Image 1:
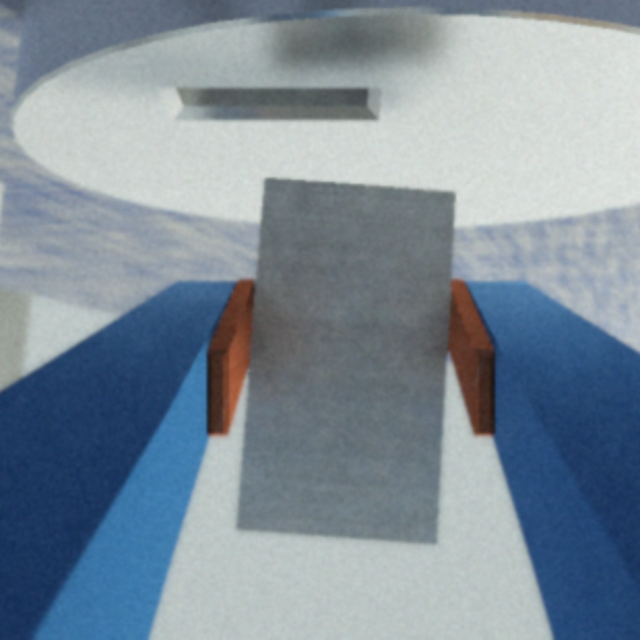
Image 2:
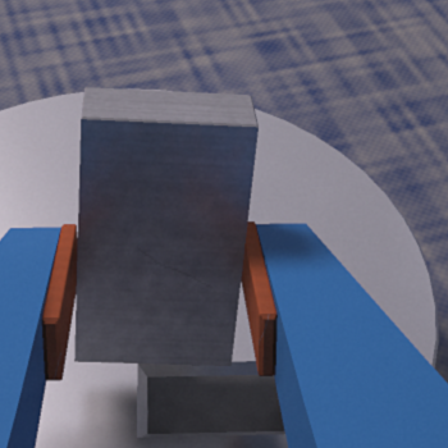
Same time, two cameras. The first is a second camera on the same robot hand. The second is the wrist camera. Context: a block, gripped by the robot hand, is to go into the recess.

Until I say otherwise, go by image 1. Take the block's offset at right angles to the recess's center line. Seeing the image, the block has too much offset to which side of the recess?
The right

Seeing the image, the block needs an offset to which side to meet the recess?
The left

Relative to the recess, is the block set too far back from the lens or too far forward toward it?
Too far back from the lens, 2.9 mm.

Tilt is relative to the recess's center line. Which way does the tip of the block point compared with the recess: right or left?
Right

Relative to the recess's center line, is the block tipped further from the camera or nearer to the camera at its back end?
further

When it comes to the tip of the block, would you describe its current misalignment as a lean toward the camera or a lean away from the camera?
Toward
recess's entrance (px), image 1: [272, 105]
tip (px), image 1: [360, 183]
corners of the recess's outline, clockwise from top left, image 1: [170, 91], [369, 91], [367, 117], [183, 117]
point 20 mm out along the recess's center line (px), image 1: [267, 276]
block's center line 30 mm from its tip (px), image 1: [342, 449]
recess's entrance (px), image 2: [224, 397]
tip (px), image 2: [152, 344]
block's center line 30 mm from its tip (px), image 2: [165, 162]
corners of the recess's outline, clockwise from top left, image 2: [147, 371], [296, 368], [304, 424], [147, 428]
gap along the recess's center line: 8.7 mm
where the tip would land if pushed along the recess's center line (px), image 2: [153, 380]
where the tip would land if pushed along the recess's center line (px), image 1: [359, 113]

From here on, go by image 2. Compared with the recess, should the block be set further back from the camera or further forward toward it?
Further forward

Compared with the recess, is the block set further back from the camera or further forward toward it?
Further back

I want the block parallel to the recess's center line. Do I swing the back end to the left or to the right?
left

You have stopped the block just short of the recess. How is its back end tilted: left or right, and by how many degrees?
Right, 3°
